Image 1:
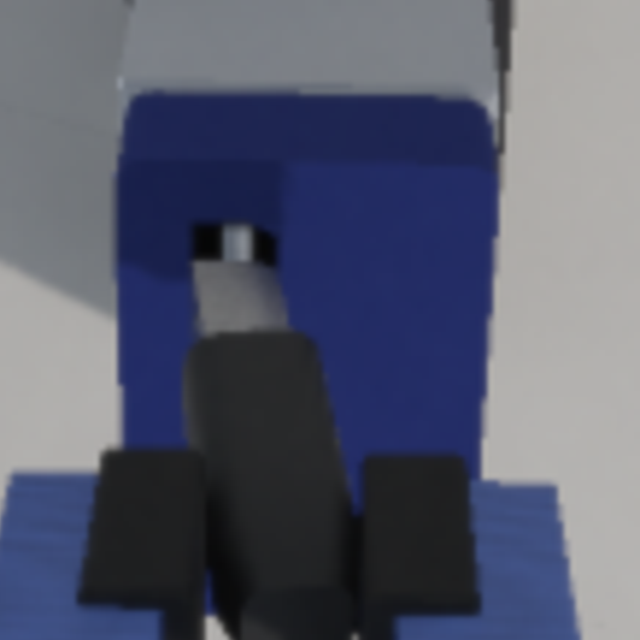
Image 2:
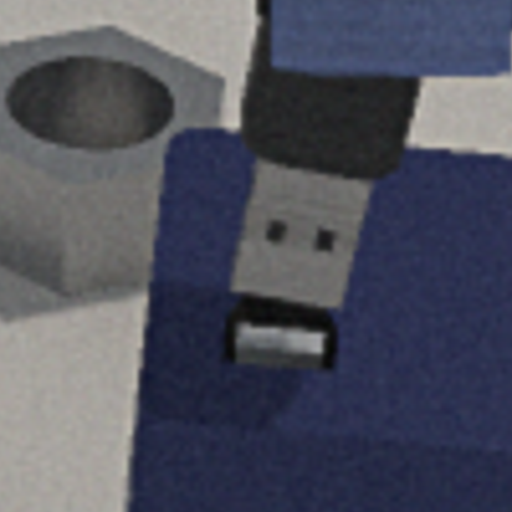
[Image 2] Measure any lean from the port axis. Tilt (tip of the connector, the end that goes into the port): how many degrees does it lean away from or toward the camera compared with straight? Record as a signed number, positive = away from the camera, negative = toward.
-9°

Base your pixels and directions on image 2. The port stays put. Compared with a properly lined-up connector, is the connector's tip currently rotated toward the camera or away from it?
The tip is rotated 9° toward the camera.

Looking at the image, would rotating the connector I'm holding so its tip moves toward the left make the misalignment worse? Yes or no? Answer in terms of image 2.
Yes

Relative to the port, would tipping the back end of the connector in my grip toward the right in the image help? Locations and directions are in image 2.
No

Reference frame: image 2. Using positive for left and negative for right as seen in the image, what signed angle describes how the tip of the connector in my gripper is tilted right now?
6°
